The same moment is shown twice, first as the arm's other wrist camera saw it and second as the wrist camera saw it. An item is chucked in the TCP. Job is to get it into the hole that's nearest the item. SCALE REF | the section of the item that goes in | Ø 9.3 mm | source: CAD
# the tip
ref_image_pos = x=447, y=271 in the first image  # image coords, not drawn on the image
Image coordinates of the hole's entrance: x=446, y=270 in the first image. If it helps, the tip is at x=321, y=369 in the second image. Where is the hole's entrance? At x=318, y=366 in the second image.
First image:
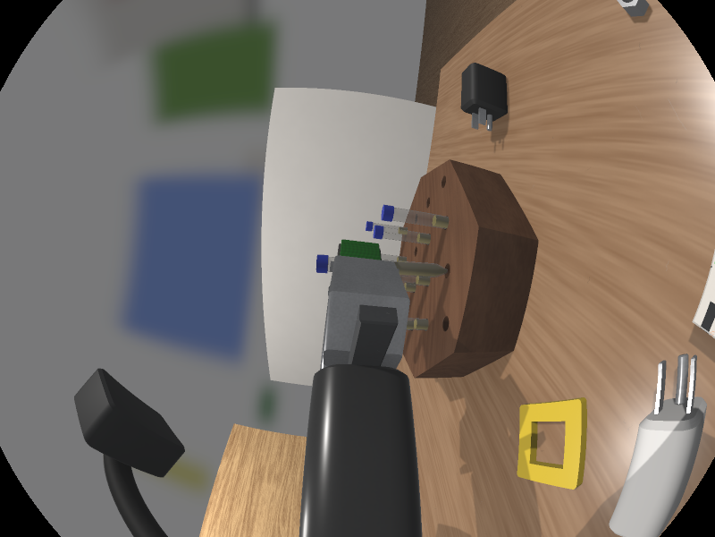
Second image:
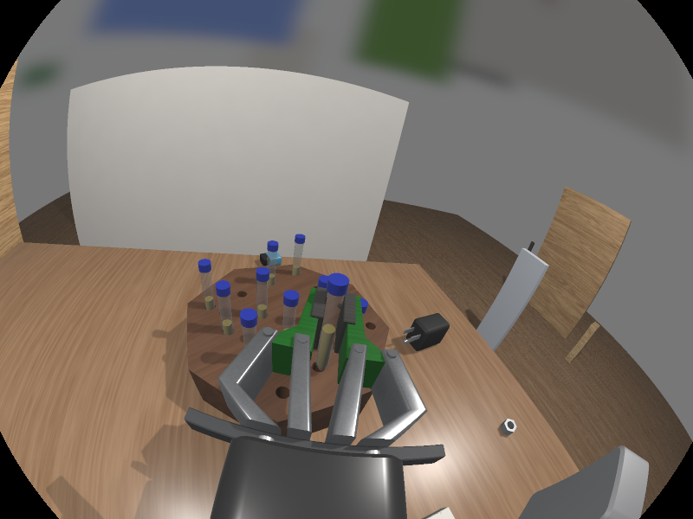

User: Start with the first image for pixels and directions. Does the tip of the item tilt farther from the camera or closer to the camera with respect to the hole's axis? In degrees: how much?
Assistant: farther, 1°
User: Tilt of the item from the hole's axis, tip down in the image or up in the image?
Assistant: up
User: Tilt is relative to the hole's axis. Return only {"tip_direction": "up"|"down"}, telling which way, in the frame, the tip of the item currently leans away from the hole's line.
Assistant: {"tip_direction": "up"}
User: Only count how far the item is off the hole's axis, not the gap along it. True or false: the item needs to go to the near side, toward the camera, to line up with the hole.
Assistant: False
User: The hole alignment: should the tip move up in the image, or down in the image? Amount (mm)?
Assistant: 0 mm
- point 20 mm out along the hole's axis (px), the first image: x=419, y=267
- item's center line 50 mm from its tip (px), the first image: x=373, y=266
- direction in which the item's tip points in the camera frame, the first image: [0.99, 0.06, 0.10]
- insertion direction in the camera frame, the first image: [0.99, 0.11, 0.08]
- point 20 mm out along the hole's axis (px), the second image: x=322, y=350
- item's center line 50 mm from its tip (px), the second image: x=329, y=325
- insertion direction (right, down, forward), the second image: [-0.21, 0.86, 0.46]
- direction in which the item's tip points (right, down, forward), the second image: [-0.18, 0.84, 0.51]
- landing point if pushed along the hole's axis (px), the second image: x=320, y=370
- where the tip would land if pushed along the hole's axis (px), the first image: x=449, y=271
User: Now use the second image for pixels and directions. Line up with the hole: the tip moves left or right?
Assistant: left
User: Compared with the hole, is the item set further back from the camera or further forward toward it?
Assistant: Further forward
